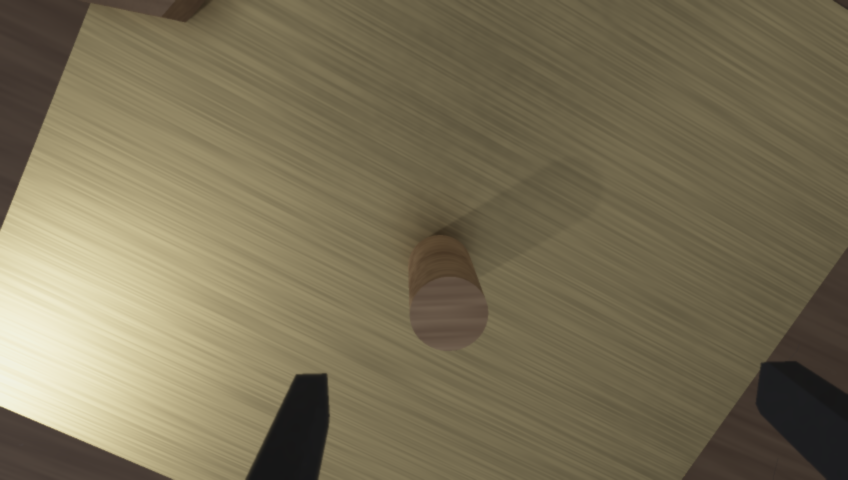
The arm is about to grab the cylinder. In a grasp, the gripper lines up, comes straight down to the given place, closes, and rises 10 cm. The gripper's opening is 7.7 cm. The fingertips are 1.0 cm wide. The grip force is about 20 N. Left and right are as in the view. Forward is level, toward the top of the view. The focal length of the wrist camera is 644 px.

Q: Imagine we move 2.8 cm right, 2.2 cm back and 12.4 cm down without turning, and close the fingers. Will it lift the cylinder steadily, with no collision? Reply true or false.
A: false

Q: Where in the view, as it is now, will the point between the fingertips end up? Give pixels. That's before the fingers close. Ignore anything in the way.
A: (546, 284)
